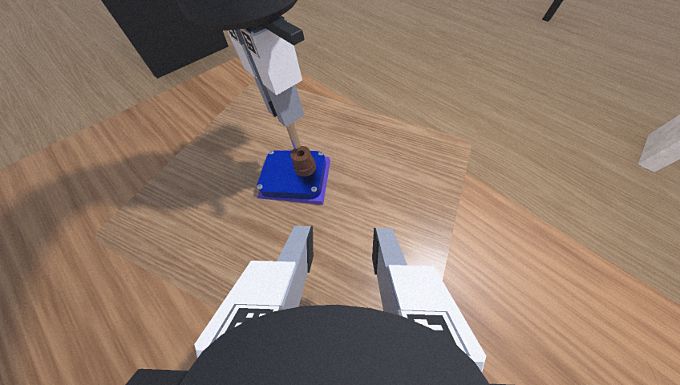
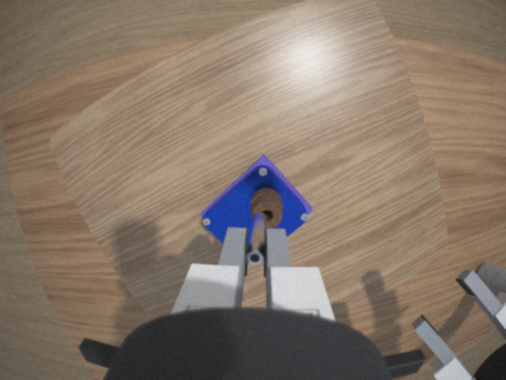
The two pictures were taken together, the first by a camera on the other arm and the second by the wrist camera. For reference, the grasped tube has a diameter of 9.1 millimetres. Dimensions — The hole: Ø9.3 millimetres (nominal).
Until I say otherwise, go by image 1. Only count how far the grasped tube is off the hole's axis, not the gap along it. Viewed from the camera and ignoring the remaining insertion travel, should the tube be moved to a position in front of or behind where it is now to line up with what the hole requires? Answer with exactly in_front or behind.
in_front
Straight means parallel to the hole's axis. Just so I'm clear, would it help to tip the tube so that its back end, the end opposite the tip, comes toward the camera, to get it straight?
Yes
